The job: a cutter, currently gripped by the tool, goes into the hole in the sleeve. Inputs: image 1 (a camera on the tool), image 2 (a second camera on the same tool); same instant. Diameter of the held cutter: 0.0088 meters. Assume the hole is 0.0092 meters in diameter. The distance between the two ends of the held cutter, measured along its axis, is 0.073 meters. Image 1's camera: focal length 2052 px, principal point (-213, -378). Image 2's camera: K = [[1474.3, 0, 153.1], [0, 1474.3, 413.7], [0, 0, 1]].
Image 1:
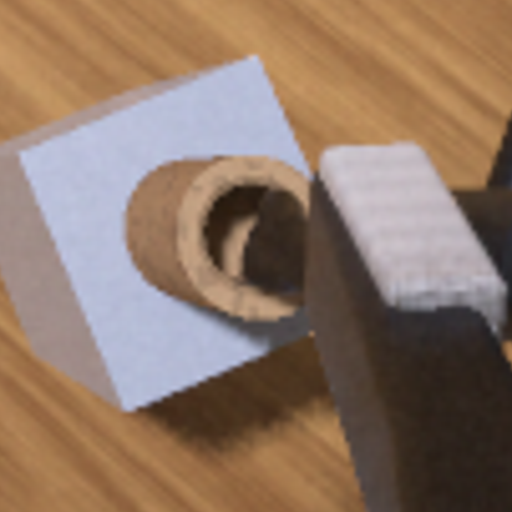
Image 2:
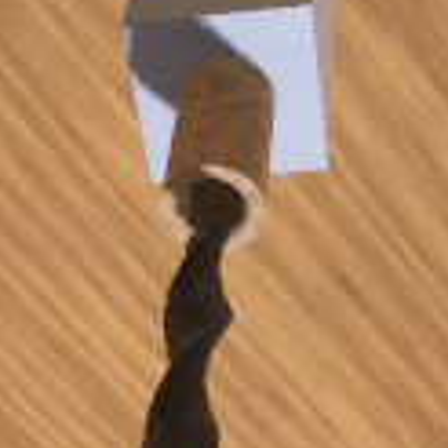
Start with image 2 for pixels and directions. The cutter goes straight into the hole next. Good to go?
Yes. It's lined up and straight, so push it straight in.
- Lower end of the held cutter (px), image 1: (271, 239)
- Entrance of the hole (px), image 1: (256, 236)
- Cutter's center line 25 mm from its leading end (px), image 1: (348, 247)
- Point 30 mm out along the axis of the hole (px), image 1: (344, 245)
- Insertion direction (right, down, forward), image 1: [-0.01, 0.27, 0.96]
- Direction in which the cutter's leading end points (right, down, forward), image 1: [-0.01, 0.27, 0.96]
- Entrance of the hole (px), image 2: (212, 210)
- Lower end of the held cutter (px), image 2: (209, 237)
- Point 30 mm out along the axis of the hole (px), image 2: (192, 352)
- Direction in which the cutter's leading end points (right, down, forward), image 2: [0.11, -0.68, 0.73]
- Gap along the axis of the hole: 6 mm
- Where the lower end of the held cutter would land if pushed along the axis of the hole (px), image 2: (213, 209)
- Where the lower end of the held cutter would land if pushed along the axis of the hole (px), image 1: (255, 237)
